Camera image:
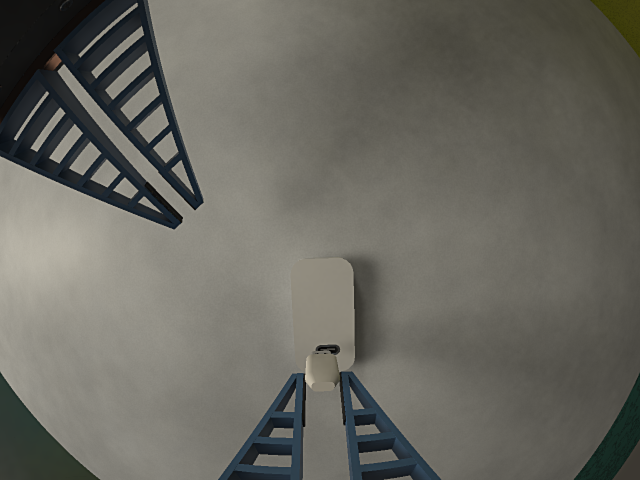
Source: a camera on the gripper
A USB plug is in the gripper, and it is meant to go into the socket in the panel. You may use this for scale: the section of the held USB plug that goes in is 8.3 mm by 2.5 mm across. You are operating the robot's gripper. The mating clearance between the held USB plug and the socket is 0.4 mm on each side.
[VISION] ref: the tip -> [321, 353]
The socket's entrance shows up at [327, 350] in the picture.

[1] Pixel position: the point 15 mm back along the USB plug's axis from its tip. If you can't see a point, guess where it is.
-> [321, 368]
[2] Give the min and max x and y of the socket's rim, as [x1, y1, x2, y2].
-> [317, 346, 337, 353]
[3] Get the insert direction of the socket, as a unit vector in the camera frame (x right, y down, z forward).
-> [-0.01, 0.01, 1.00]
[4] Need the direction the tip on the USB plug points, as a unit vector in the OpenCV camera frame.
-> [-0.02, 0.01, 1.00]
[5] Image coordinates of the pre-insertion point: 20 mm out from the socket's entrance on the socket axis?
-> [329, 369]
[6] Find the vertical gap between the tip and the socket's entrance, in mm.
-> 7.9
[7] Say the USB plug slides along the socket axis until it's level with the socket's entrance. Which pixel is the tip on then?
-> [320, 346]
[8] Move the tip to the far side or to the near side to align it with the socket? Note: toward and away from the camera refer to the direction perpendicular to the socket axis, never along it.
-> far side
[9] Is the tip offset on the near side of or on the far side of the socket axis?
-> near side
